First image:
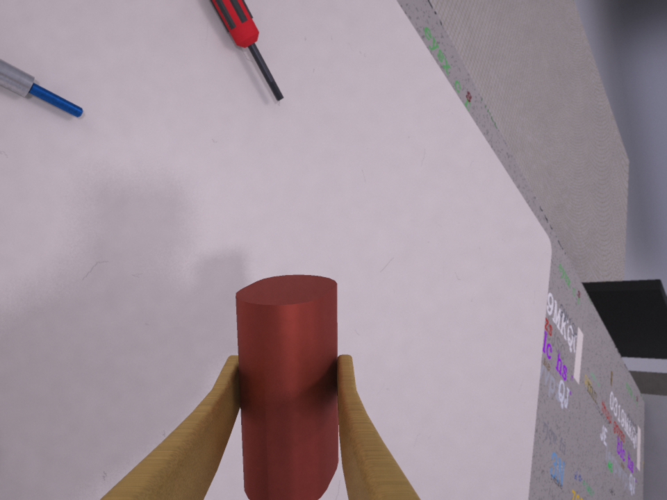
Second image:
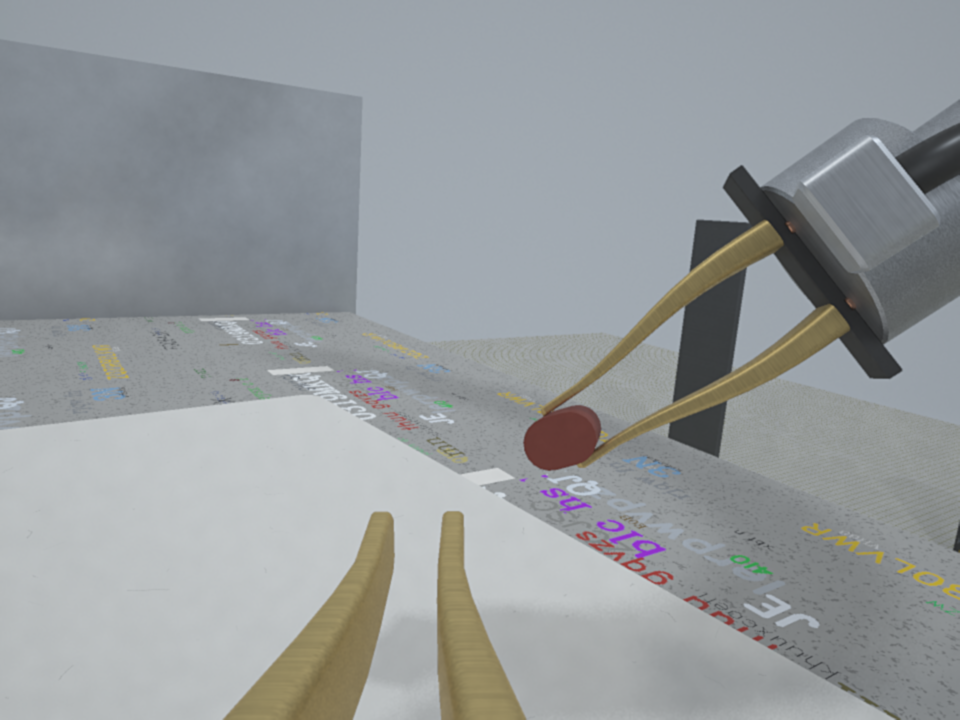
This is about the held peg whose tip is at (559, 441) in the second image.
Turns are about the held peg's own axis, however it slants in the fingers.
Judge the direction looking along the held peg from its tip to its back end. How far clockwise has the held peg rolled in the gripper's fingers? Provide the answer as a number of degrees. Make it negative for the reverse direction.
18
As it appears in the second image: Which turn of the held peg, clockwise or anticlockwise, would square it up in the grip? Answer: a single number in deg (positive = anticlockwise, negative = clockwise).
18
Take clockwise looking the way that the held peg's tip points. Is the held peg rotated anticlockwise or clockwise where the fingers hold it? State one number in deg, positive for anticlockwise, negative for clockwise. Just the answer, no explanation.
18
